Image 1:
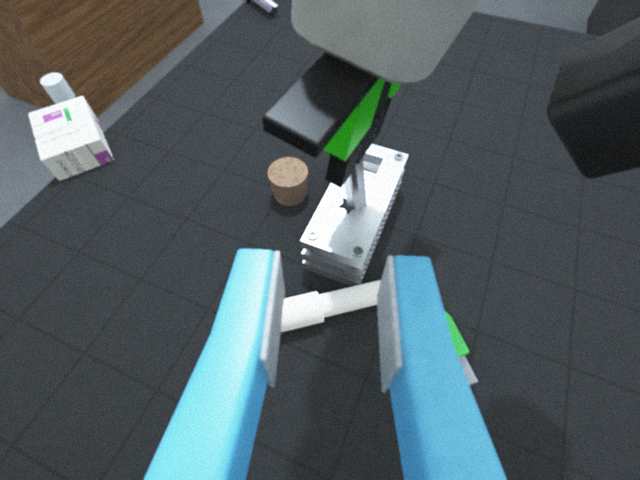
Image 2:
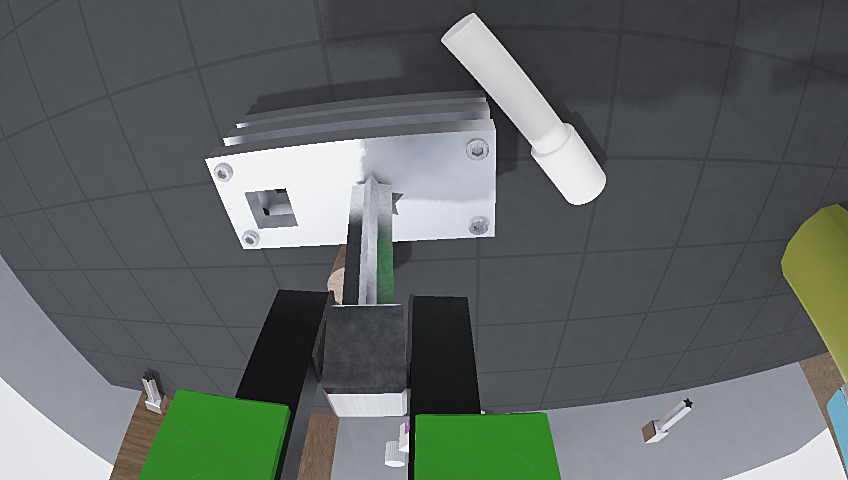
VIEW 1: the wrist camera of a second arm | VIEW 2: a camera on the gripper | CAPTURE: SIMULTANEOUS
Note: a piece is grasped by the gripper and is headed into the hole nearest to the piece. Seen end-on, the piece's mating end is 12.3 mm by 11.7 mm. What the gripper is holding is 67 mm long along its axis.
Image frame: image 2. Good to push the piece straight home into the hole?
Not yet. Swing the piece's back end 7° left and 6° toward the camera, pivoting on its leading end. Turn it 7° counterclockwise, as seen from its back end. Shift the piece 3.9 mm right and 4.0 mm away from the camera. Then guide it straight in.
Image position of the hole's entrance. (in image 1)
[348, 205]
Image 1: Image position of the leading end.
[357, 203]
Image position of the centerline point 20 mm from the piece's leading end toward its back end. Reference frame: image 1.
[355, 182]
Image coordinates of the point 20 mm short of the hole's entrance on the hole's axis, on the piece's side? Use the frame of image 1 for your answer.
[350, 183]
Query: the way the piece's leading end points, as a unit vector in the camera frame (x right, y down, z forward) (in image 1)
[0.16, 0.51, 0.85]
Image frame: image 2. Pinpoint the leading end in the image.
[372, 190]
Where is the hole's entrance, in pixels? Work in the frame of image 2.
[382, 201]
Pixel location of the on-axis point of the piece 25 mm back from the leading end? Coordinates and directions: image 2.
[369, 252]
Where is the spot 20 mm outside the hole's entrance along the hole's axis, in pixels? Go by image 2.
[375, 242]
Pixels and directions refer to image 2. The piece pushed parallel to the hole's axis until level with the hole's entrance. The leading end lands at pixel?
[372, 188]
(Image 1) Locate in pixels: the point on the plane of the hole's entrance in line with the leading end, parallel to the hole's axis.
[357, 204]
